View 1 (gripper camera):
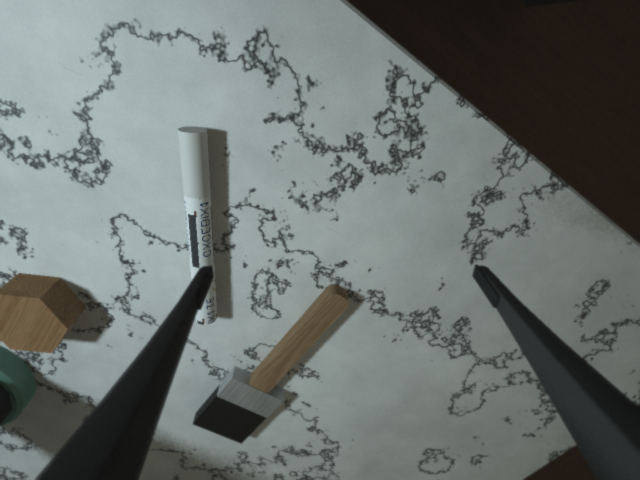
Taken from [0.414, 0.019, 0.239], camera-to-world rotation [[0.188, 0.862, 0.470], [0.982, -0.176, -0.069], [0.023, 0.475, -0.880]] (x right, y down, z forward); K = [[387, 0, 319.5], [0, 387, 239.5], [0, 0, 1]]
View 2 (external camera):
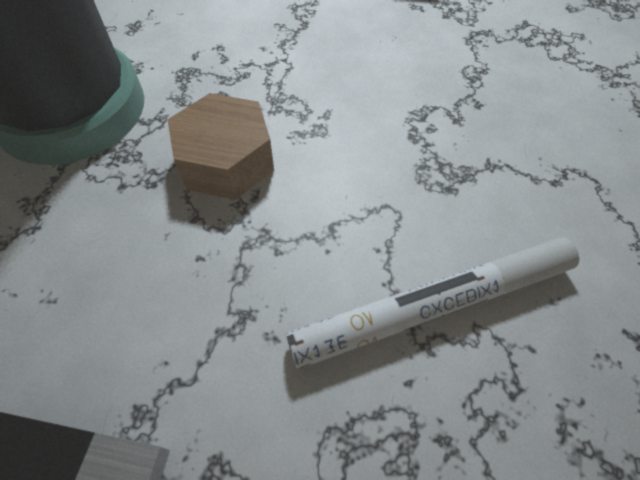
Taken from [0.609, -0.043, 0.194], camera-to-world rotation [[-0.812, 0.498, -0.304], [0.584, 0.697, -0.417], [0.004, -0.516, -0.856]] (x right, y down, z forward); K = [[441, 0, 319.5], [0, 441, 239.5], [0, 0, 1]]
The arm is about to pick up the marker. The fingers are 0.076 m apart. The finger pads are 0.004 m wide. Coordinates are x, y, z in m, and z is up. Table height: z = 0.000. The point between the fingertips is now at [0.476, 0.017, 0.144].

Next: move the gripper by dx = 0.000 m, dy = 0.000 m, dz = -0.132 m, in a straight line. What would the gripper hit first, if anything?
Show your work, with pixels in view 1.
Path of the gripper's tip: [344, 270] to [326, 149]
Height above the table: 0.144 m to 0.012 m
Nothing is in the way.
Answer: Nothing
